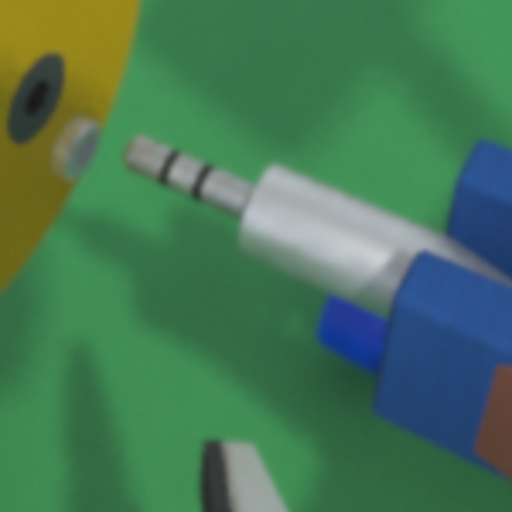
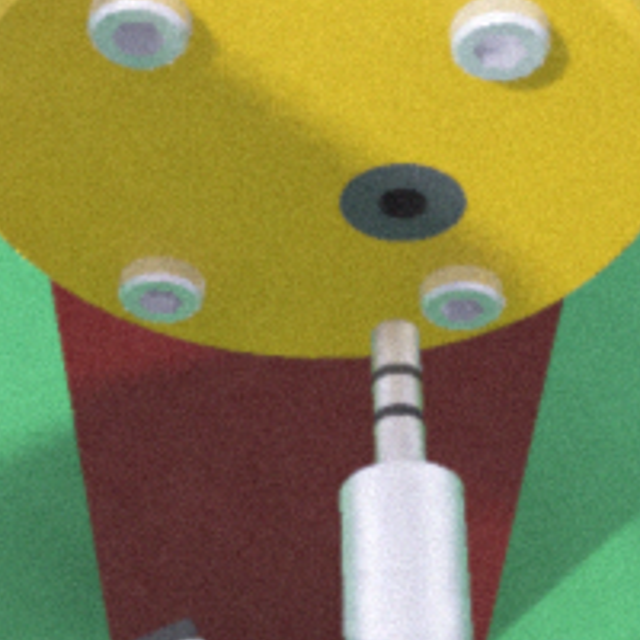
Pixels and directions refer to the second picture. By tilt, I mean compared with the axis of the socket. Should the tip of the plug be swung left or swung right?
It should be swung right.
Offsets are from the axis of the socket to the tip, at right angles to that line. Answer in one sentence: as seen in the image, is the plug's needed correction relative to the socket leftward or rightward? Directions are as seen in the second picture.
Its needed correction is rightward.
